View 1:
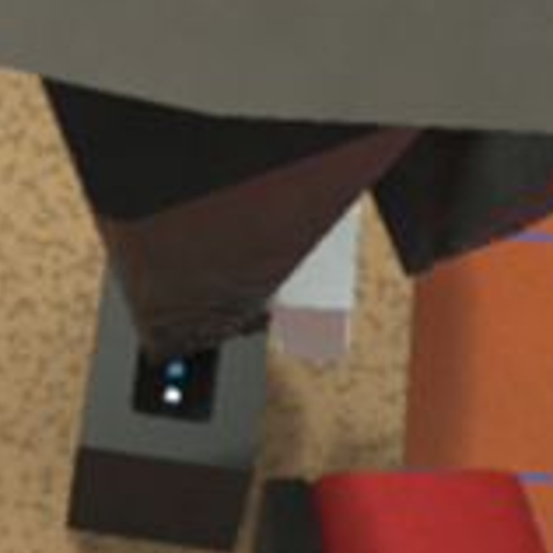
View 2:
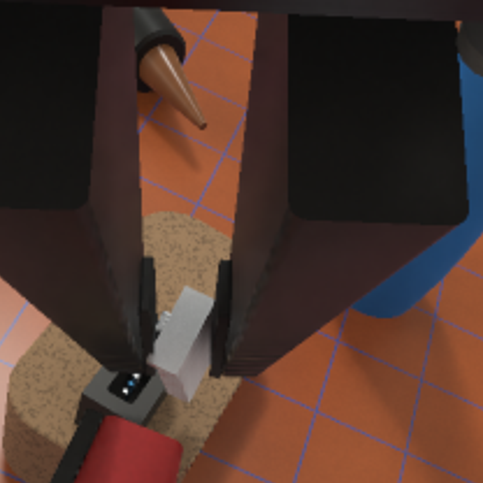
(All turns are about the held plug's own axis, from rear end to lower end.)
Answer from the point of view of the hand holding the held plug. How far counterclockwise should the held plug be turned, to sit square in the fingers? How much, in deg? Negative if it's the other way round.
25
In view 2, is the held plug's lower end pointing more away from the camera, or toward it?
Away
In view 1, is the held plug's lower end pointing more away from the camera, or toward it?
Away
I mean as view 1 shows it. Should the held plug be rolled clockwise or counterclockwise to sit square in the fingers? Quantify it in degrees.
Counterclockwise, 25°
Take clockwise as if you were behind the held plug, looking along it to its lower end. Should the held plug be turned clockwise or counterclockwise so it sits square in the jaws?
Counterclockwise
